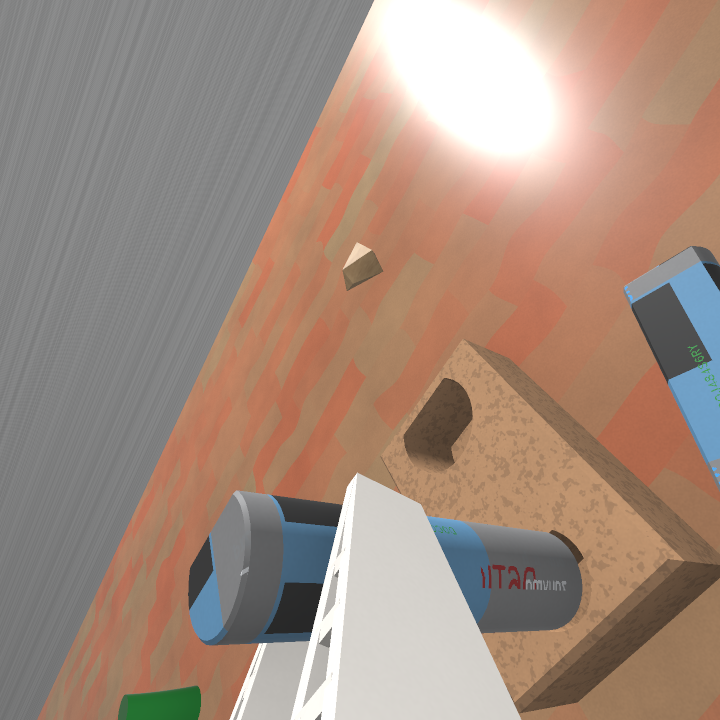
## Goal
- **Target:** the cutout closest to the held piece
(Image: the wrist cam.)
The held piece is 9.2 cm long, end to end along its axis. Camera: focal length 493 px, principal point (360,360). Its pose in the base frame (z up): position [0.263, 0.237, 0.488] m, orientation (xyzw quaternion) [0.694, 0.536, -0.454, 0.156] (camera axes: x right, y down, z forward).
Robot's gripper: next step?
It's lined up and straight, so push it straight in.
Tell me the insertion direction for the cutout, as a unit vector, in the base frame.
[0.00, 0.00, -1.00]
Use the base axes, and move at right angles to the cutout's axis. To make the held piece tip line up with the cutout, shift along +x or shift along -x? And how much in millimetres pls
0.1 mm -x
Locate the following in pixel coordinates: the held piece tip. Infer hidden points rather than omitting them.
(540,578)
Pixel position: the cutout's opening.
(545,578)
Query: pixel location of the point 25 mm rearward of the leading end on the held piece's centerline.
(478,575)
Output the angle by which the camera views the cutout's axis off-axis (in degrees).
34
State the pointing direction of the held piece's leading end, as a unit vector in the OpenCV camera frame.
[0.80, 0.27, 0.54]
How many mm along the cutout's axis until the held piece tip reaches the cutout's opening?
1.7 mm
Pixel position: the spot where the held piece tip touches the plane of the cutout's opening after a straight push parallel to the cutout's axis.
(544,578)
